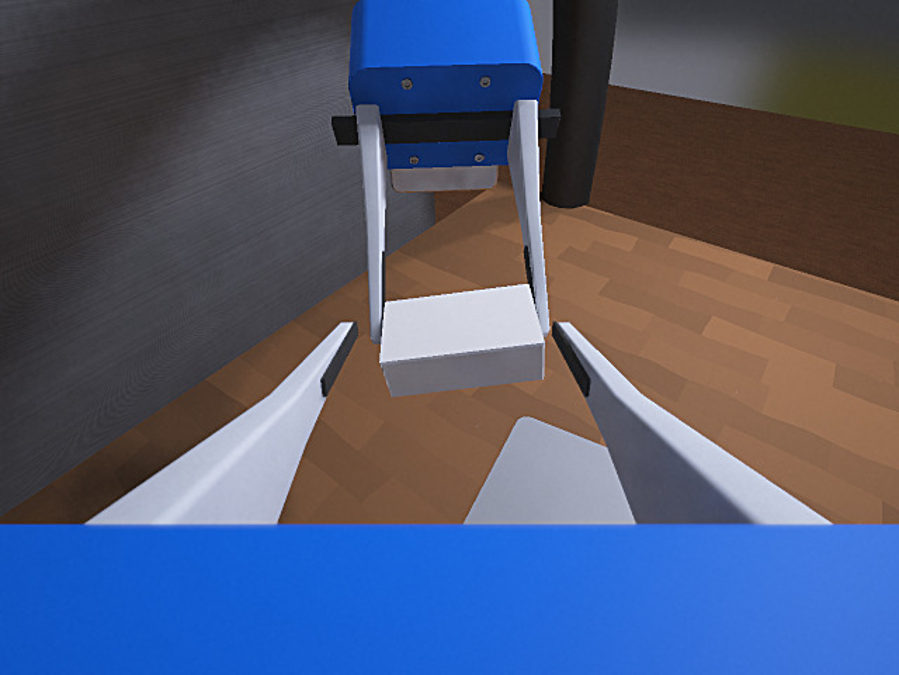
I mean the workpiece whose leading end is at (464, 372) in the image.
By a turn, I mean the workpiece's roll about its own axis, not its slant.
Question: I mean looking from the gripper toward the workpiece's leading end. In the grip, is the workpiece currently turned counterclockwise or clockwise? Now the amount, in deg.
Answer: Clockwise, 6°

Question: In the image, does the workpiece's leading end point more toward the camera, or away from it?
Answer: Toward
